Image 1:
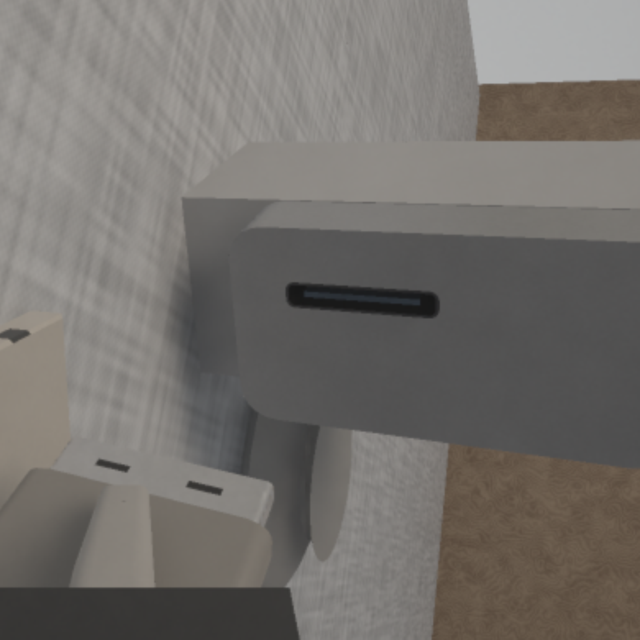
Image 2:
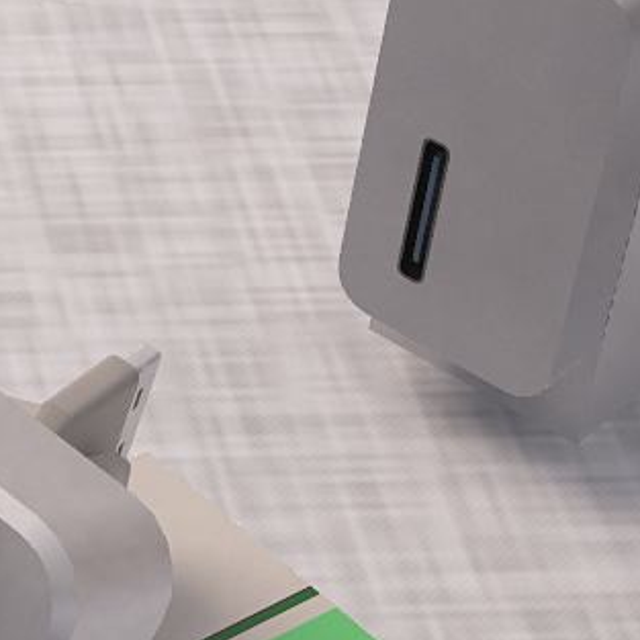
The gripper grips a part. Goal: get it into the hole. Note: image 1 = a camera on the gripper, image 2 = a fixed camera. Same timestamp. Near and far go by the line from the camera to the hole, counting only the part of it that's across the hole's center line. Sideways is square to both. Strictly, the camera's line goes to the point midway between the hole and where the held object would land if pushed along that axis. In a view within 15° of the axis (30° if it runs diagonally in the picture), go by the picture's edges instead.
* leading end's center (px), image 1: [169, 468]
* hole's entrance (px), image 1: [359, 299]
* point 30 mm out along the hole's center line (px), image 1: [323, 371]
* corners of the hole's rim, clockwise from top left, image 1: [288, 284], [436, 294], [436, 316], [289, 304]
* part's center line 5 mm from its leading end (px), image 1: [155, 492]
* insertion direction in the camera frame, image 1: [0.41, -0.37, 0.83]
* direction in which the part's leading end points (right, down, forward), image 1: [0.36, -0.43, 0.83]
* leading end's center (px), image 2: [132, 409]
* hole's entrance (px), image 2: [423, 211]
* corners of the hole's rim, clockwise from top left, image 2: [426, 138], [448, 149], [419, 282], [399, 271]
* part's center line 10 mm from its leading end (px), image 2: [99, 434]
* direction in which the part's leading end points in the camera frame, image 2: [0.67, -0.40, 0.63]
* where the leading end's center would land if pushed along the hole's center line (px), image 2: [381, 238]
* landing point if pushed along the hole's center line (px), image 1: [309, 264]
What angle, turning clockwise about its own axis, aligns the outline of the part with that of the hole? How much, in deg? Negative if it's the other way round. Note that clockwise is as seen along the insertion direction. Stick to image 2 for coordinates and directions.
-7
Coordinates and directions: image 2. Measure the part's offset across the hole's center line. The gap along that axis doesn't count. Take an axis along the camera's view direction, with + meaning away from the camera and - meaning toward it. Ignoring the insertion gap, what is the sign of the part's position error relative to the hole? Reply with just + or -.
+
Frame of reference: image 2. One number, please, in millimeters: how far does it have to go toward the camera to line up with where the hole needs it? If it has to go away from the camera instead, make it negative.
+12.5 mm
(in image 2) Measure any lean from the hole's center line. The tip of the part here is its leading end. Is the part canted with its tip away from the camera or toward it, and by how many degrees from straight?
Tip away from the camera, 4°
